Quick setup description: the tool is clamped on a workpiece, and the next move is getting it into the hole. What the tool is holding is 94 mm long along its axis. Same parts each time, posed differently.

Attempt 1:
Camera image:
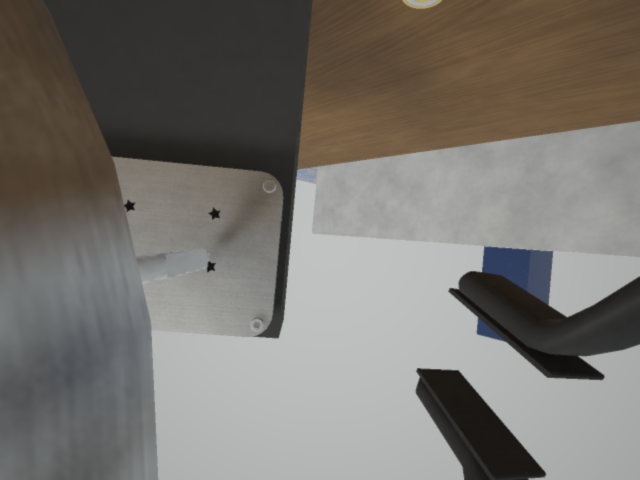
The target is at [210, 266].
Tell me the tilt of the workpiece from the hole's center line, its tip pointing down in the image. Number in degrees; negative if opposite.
0
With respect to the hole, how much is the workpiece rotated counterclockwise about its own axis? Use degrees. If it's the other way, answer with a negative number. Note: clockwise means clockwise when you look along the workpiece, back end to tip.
+10
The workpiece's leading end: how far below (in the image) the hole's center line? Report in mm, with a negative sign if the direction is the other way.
-4
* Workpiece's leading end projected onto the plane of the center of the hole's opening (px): [208, 256]

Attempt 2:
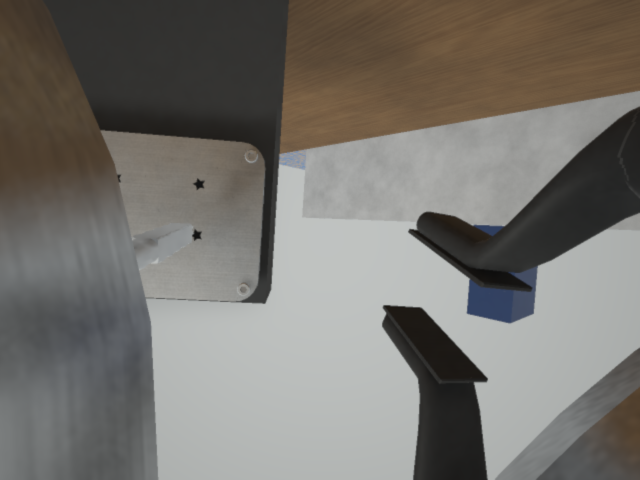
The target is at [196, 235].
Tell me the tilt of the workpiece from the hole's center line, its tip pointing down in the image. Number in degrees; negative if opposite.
-6
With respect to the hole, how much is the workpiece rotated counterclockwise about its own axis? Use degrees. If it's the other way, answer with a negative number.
+1
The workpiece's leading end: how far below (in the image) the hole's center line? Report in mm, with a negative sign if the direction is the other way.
-2
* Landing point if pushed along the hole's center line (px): [197, 229]

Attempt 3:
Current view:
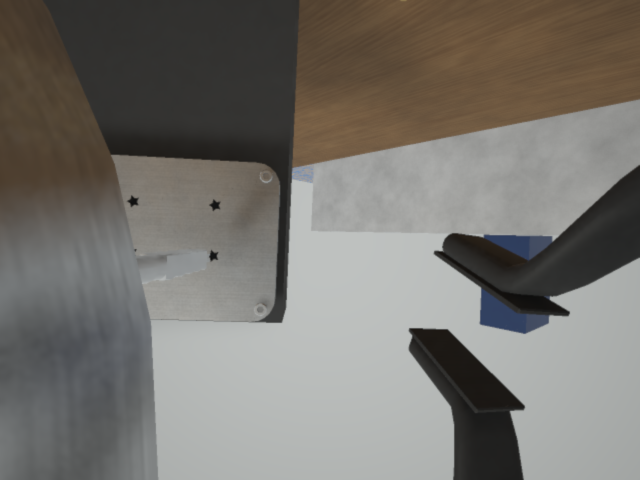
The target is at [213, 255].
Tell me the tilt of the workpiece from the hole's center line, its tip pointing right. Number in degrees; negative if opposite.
0
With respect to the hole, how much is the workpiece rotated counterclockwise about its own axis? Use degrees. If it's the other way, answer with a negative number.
0
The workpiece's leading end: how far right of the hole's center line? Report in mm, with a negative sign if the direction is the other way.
0
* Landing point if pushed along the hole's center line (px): [213, 255]

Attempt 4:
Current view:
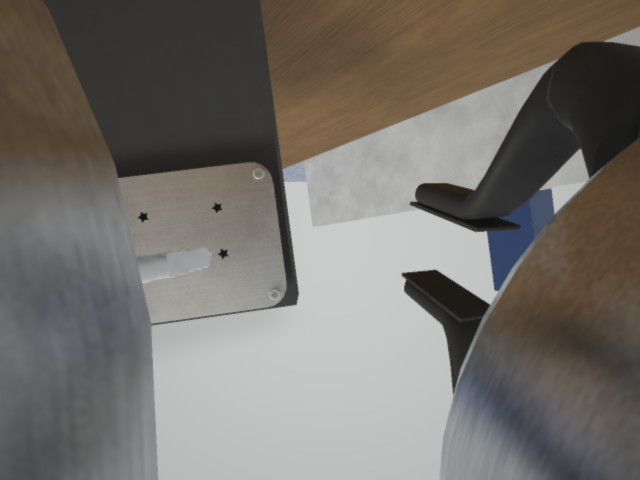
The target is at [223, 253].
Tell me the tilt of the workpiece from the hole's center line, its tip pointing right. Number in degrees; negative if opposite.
0
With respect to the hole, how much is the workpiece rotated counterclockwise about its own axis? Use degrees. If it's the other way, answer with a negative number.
0
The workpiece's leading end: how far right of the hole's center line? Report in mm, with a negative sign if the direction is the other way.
0
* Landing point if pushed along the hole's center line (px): [223, 253]

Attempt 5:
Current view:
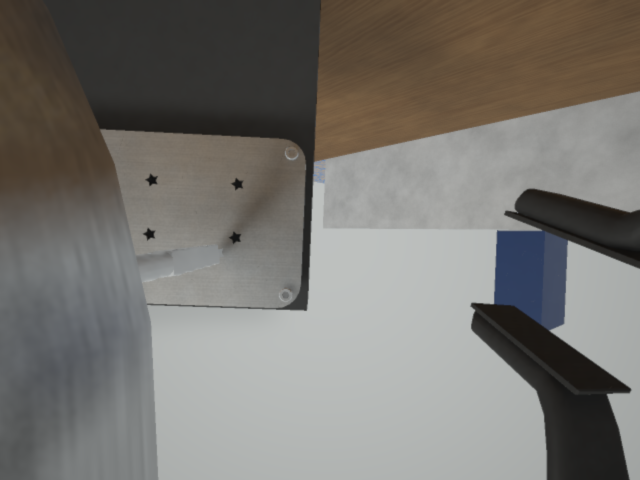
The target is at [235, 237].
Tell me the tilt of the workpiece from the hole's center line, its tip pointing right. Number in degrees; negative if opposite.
+3
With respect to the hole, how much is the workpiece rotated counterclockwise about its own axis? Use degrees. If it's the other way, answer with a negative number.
+9
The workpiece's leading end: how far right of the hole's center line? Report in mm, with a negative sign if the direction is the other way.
-6
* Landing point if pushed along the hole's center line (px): [220, 252]

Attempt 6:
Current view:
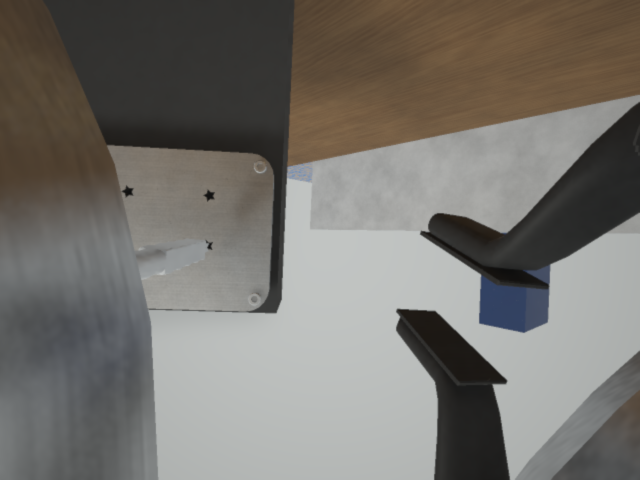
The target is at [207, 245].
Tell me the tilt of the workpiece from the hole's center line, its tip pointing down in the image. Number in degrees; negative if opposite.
-3
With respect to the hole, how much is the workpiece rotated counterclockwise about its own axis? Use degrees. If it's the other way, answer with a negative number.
-3
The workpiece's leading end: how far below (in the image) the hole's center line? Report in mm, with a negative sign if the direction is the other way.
0
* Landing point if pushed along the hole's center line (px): [212, 246]
